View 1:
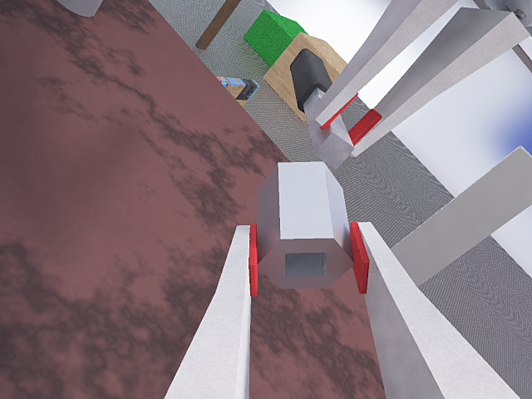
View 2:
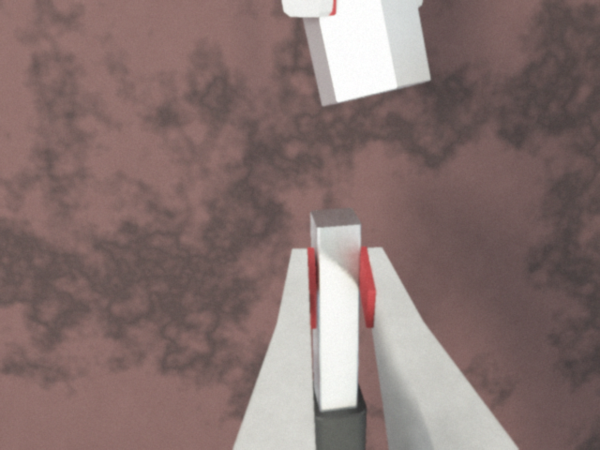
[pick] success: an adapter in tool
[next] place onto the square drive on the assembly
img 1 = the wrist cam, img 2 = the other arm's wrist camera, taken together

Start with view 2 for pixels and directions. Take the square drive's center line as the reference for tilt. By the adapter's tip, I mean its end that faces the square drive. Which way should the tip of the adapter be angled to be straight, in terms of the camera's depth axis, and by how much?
Away from the camera, 11.5°
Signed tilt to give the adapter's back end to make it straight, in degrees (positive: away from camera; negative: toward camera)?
-11.5°
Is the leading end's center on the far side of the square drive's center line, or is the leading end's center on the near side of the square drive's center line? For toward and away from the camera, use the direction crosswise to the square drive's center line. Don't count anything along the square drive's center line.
Far side
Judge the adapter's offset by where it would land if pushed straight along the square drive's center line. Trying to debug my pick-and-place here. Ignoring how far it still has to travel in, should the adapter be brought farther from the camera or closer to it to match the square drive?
Closer
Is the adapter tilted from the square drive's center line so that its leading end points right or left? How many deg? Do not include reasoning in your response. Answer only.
Right, 12.8°
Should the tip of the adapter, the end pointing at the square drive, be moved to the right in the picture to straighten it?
No
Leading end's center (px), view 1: (299, 189)
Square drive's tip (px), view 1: (334, 151)
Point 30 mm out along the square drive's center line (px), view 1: (344, 184)
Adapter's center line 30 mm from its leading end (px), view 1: (304, 255)
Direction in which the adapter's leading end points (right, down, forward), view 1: [-0.01, -0.72, 0.69]
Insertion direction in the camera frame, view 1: [-0.01, -0.49, 0.87]
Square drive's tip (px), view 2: (335, 217)
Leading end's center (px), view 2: (374, 94)
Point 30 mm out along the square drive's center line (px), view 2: (335, 113)
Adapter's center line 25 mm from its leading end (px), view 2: (356, 2)
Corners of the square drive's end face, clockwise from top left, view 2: (310, 210), (352, 207), (362, 224), (316, 228)
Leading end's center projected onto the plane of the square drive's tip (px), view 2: (371, 200)
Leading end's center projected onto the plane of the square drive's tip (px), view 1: (294, 152)
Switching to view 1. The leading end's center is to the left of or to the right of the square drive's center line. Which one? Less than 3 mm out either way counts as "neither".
Left
